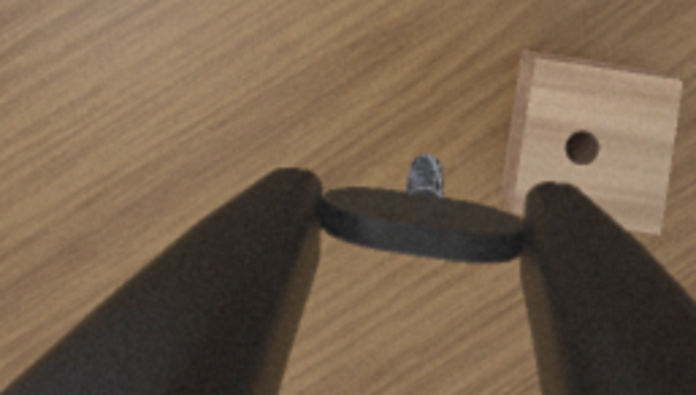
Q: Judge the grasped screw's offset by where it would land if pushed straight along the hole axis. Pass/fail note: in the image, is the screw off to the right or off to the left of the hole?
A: Off to the left
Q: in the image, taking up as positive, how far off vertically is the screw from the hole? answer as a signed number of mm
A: -1.3 mm
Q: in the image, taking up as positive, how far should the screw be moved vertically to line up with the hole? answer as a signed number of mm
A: +1.3 mm
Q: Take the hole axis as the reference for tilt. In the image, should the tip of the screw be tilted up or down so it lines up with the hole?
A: up
